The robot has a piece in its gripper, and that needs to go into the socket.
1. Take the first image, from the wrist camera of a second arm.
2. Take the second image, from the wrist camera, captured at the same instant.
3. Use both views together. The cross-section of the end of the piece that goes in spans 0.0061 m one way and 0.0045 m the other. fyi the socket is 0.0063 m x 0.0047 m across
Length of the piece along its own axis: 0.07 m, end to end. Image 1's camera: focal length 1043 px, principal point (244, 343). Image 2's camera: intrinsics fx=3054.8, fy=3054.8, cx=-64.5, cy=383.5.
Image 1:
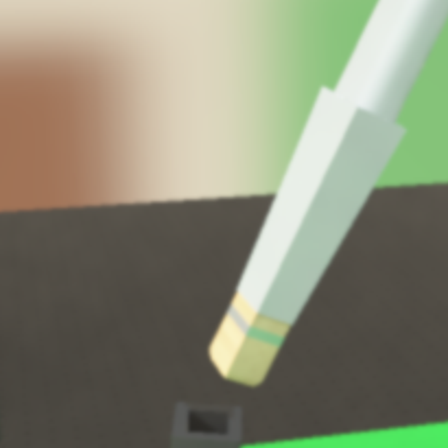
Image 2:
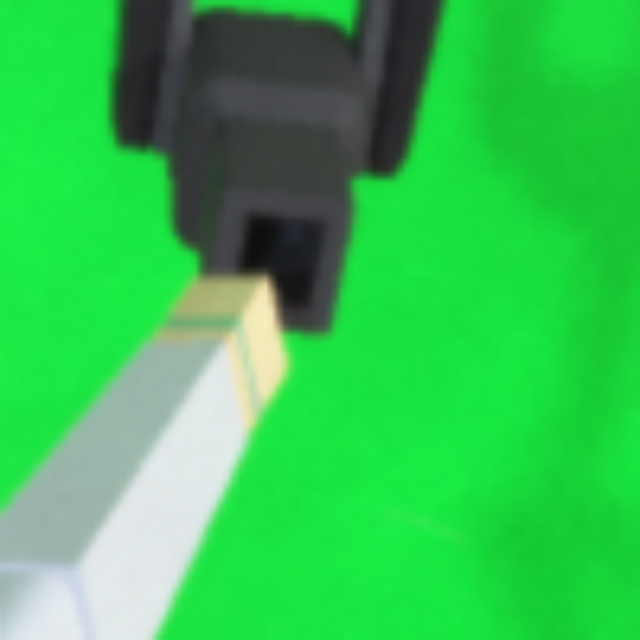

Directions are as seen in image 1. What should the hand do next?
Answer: Tilt the piece's tail end 21° left and 4° toward the camera, pivoting on its tip. Twist it 21° clockwise, as seen from its tail end. Move the piece 2.4 mm left. Then guide it straight in.
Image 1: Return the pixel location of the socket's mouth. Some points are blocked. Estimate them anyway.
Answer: (208, 421)
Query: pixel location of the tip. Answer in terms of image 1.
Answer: (232, 371)
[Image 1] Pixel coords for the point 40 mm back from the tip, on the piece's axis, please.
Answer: (394, 45)
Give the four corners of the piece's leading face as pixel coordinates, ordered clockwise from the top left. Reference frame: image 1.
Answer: (211, 357), (238, 366), (253, 385), (225, 377)
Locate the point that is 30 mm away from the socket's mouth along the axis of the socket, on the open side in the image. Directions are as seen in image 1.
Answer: (226, 167)
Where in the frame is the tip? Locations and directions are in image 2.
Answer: (244, 316)
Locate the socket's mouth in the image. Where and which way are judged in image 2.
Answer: (278, 263)
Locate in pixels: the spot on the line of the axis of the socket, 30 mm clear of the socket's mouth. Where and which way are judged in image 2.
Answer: (315, 552)
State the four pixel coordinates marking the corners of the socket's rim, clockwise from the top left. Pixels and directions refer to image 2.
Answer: (248, 213), (327, 222), (308, 312), (231, 303)
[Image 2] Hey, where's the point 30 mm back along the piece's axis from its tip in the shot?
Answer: (58, 606)
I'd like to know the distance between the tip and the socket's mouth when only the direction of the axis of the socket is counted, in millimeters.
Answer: 6.4 mm
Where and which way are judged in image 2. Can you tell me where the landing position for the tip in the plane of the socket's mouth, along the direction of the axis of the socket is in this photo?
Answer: (239, 261)
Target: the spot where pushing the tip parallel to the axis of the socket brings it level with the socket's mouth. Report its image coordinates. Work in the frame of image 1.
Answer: (228, 421)
